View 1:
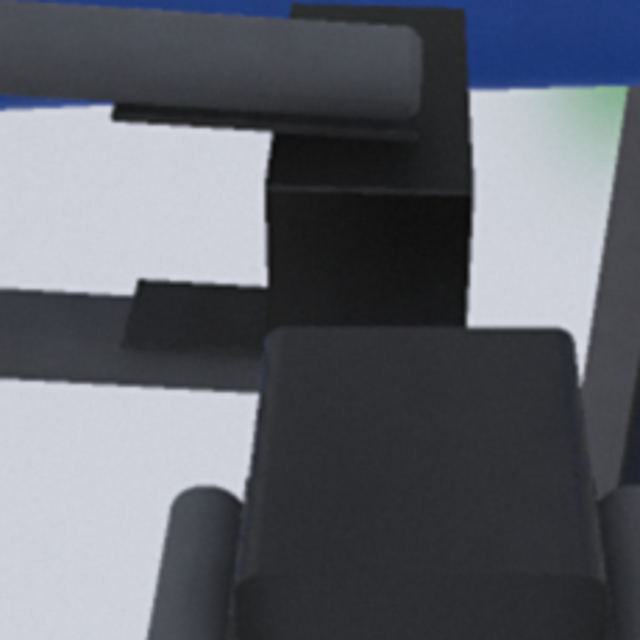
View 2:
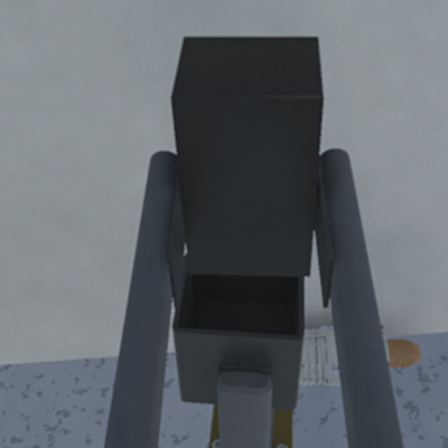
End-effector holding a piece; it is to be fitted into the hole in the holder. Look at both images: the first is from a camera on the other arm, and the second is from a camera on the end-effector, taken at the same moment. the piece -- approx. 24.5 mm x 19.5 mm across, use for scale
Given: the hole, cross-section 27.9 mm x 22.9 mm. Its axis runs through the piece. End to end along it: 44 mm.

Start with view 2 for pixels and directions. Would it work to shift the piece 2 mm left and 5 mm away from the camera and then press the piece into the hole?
Yes. It's already straight, so go ahead.

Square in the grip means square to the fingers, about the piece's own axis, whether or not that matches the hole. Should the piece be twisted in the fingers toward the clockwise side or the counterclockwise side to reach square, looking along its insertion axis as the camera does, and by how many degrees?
the counterclockwise side, 2.3 degrees

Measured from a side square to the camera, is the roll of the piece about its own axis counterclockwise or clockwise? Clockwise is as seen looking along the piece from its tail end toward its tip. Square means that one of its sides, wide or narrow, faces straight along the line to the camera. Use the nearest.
Clockwise

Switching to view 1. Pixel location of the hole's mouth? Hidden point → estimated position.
(420, 474)

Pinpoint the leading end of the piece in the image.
(368, 303)

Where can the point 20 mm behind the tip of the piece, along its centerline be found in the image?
(372, 203)

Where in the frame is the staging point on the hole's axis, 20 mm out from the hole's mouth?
(420, 344)

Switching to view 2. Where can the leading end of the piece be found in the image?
(250, 241)

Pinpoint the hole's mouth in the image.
(241, 292)

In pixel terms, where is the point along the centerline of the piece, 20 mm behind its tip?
(249, 169)

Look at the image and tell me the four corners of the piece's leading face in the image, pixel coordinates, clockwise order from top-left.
(197, 208), (307, 210), (310, 278), (188, 275)

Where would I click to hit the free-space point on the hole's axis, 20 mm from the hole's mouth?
(240, 234)

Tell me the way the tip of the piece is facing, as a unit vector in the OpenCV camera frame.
[0.03, 0.75, 0.66]

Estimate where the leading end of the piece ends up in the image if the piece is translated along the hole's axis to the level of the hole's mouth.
(249, 309)

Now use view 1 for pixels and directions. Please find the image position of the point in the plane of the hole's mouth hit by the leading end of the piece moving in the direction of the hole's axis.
(361, 451)

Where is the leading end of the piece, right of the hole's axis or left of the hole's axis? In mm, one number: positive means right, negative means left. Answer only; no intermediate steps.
-5

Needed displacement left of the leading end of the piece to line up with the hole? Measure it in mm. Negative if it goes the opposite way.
-5

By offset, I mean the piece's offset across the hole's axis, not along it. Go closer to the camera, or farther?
Farther.

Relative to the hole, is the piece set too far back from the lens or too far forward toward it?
Too far forward toward the lens, 2 mm.
